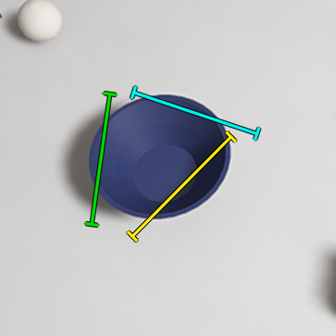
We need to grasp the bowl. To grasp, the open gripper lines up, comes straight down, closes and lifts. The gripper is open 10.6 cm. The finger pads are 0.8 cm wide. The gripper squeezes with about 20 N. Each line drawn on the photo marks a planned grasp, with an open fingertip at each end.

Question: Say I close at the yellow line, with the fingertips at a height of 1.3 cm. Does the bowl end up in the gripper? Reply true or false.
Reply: true
